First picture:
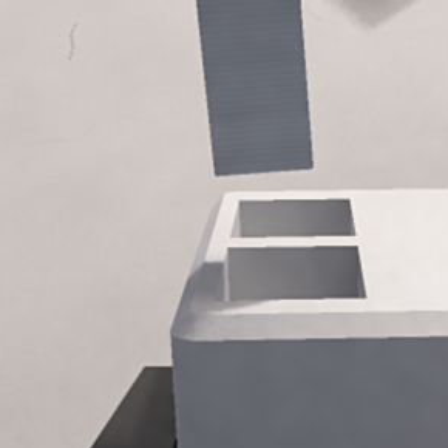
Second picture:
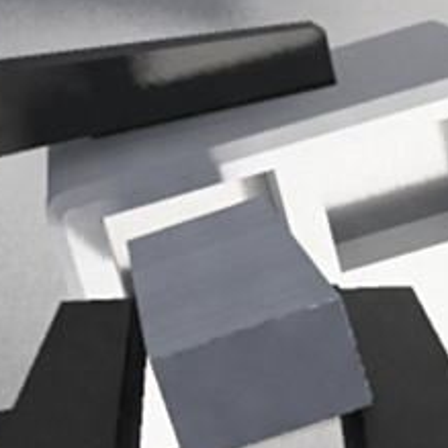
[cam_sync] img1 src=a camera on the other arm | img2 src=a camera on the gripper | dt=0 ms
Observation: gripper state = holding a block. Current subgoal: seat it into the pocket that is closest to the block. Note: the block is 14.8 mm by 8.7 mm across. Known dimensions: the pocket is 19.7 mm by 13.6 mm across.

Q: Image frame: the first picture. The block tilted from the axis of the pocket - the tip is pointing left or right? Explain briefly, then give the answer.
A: Tip at (263, 159)
10 mm back along its center line: (253, 48)
If it were straight, that would be at (259, 47)
The difference has a component of 6.2 px left
At about 11.11 px/mm, that's 6.2 / 11.11 = 0.6 mm
Its tail end leans asin(0.6 / 10) = 3° that way, so its tip points right
So: right
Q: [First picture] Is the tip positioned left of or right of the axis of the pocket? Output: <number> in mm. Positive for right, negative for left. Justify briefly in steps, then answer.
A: Tip at (263, 159), pocket at (291, 271)
Gap along the axis ≈ 10.8 mm
Pushed straight in, it lands at (267, 271)
Its miss has a component of 24.1 px left
Scale that way ≈ 10.35 px/mm
Offset = 24.1 / 10.35 = 2.3 mm
So: -2.3
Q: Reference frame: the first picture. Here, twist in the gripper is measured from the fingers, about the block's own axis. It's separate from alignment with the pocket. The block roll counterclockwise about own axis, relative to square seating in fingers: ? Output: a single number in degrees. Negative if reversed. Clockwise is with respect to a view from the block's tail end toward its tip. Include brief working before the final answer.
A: Across its tip, its midline runs from (217, 163) to (310, 155)
Square in the fingers, that would run from (219, 160) to (309, 158)
So it's rolled about 15° counterclockwise
So: 15
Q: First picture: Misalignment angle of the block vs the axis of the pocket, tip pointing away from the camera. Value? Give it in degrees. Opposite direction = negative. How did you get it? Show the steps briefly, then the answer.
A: If it were straight, the block would be seen about 80° from end-on
It's seen about 81° from end-on
Its tail end leans 81 - 80 = 1° farther from the camera, so its tip points closer to the camera
So: -1
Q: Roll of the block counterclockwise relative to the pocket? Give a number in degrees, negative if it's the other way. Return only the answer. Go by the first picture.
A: 2
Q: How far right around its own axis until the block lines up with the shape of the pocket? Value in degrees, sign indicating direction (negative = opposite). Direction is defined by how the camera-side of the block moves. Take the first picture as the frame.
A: -2
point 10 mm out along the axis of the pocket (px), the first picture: (289, 167)
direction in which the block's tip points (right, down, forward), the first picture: [0.06, 0.93, 0.37]
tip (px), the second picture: (207, 256)
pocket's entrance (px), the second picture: (204, 252)
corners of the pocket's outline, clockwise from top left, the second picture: (100, 219), (274, 168), (305, 284), (135, 334)
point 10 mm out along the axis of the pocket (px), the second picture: (212, 275)
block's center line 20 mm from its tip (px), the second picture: (225, 298)
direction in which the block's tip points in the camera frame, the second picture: [-0.08, -0.26, 0.96]
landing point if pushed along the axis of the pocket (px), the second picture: (198, 232)
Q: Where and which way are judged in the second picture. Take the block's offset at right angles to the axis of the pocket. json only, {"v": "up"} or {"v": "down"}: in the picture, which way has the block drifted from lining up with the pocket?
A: {"v": "up"}
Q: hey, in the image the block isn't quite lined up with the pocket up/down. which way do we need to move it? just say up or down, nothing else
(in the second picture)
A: down
